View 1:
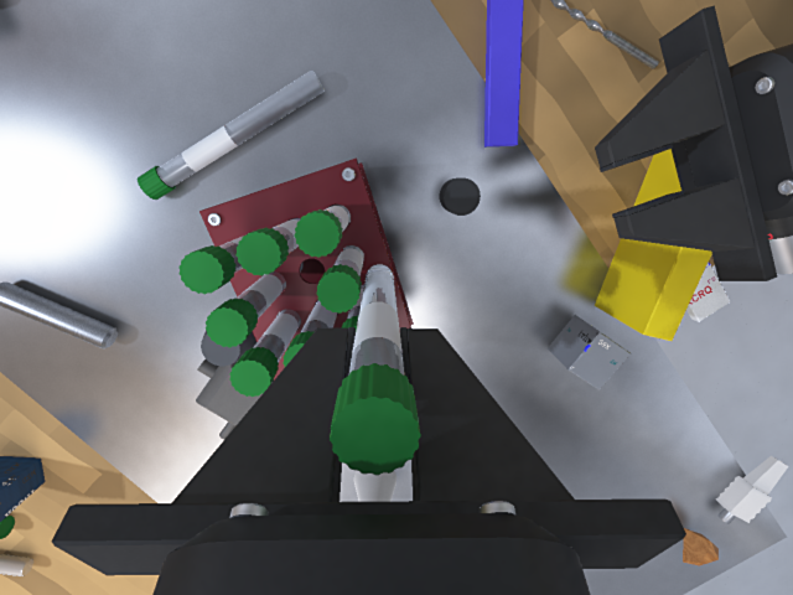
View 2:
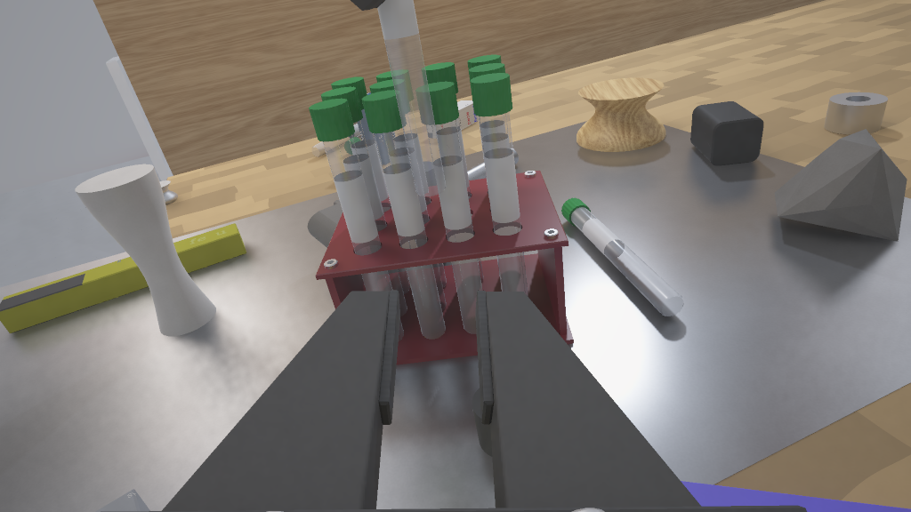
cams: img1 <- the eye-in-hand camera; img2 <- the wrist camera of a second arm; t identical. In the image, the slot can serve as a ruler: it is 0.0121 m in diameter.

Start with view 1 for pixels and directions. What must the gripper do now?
Shift the gripped sample tube 31 mm to the left and 3 mm toward the bottom of the picture. Then slide it straight in.
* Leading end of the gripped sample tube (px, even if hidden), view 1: (379, 277)
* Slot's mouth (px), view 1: (311, 271)
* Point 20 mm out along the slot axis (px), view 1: (304, 281)
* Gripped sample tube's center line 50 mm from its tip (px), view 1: (378, 317)
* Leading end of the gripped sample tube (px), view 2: (431, 190)
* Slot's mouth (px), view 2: (459, 214)
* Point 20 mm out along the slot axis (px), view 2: (452, 171)
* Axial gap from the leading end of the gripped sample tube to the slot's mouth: 26 mm
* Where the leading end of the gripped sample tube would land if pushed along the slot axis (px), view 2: (443, 251)
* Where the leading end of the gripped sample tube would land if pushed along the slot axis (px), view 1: (379, 265)
